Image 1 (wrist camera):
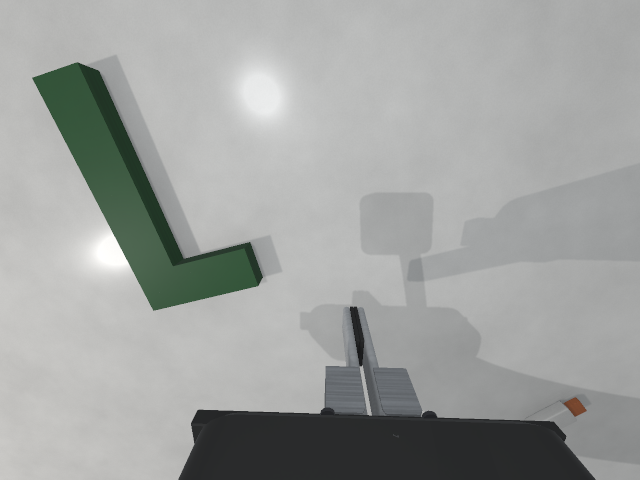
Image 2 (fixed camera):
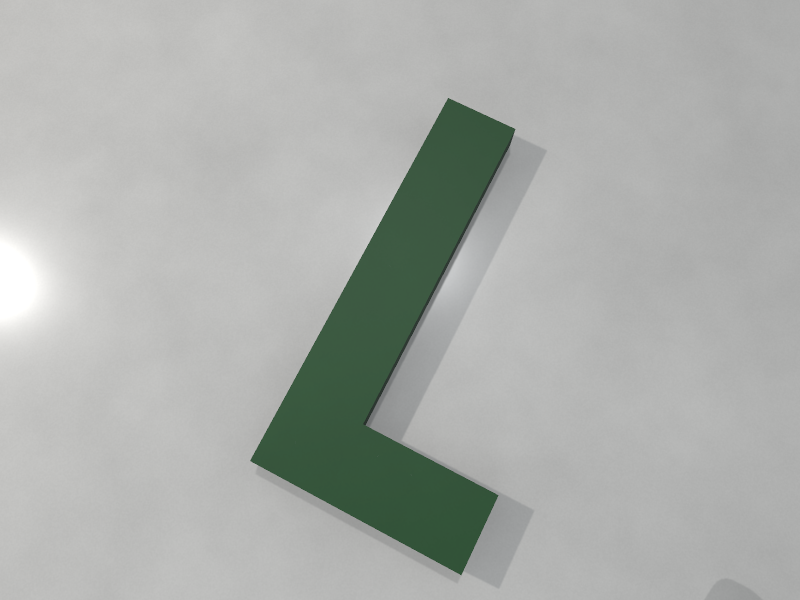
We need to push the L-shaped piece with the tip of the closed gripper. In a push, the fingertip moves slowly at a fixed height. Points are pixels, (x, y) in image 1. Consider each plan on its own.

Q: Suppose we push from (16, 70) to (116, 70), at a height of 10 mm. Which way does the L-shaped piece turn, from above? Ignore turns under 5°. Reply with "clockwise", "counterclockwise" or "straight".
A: clockwise

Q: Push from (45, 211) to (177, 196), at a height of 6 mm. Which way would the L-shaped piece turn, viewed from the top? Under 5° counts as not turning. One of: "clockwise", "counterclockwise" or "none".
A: clockwise

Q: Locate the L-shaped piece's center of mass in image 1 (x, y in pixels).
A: (153, 221)

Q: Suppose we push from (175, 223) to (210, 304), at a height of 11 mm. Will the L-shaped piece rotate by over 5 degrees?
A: Yes

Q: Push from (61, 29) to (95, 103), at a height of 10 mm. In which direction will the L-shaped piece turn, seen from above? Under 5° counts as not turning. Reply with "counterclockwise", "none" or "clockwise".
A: none

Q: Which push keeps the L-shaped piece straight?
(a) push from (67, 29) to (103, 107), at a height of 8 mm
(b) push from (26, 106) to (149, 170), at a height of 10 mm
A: (a)

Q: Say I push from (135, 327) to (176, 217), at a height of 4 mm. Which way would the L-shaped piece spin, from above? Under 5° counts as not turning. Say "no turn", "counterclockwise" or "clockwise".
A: counterclockwise

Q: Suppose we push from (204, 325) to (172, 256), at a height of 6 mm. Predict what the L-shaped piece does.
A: It slides along with almost no turn.

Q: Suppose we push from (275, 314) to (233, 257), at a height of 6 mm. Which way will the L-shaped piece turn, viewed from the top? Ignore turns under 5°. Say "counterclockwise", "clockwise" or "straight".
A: counterclockwise

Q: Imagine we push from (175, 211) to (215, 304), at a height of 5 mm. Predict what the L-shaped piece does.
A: It slides, and turns clockwise by about 10° (seen from above).

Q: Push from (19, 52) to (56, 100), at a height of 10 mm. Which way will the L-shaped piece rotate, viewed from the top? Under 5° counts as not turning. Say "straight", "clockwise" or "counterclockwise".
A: straight

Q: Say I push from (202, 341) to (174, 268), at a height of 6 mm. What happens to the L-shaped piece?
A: It slides along with almost no turn.
